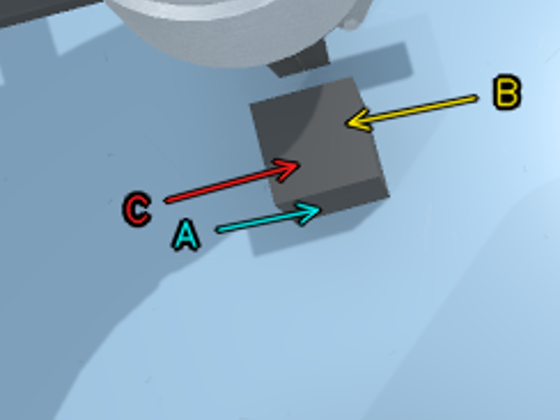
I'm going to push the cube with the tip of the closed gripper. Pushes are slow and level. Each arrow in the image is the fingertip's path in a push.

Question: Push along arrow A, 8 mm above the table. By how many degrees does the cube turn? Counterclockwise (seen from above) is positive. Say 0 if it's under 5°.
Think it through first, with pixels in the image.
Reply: The push goes from [218, 229] to [317, 210].
In the image, it goes mostly right.
The center of mass is at [322, 152]. Projected to the push's height, it's at [326, 158].
The push's line passes below the center of mass.
Pushing right, below the center of mass, turns it counterclockwise.
Answer: 35
